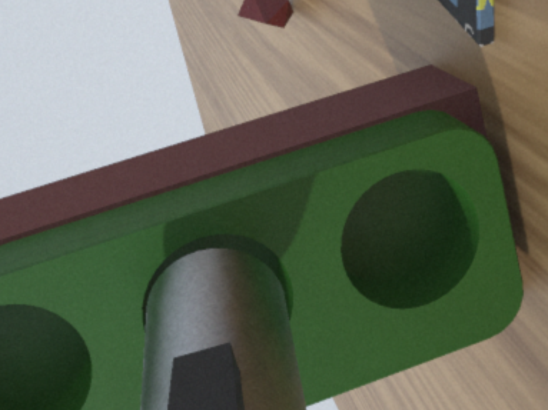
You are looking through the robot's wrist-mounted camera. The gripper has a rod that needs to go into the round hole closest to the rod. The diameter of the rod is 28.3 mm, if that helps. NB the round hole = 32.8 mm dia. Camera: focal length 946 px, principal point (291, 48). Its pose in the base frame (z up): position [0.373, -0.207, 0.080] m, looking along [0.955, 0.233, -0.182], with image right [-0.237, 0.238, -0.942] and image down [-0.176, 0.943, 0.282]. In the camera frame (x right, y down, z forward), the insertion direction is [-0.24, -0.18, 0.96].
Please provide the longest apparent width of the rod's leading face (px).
122 px
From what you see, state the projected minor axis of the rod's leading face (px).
105 px
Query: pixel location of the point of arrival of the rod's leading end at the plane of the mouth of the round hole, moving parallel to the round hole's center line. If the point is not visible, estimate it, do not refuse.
(210, 291)
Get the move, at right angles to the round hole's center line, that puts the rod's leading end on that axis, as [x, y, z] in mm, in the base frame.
[0.0, 4.1, -0.7]
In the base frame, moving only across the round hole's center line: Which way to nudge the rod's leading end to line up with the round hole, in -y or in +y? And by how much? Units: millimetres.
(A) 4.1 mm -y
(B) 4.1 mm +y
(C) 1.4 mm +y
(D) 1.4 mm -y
B
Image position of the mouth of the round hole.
(219, 306)
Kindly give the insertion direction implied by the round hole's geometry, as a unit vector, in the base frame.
[1.00, 0.00, 0.00]
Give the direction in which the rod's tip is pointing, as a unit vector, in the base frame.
[0.99, -0.08, -0.15]
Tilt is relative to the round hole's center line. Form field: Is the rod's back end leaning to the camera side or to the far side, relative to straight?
The back end leans 4° to the far side.
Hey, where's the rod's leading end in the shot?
(216, 305)
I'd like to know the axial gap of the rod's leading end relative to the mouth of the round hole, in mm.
7.3 mm
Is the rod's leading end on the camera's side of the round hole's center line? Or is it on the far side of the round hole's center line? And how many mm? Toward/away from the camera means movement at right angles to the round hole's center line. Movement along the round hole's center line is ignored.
Camera's side, 4.1 mm
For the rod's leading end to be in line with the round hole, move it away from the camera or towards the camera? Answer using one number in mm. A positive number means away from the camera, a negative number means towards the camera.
4.1
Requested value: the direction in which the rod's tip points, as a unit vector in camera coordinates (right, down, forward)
[-0.11, -0.29, 0.95]
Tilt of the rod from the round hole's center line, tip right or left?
Right
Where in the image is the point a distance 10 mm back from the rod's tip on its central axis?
(218, 333)
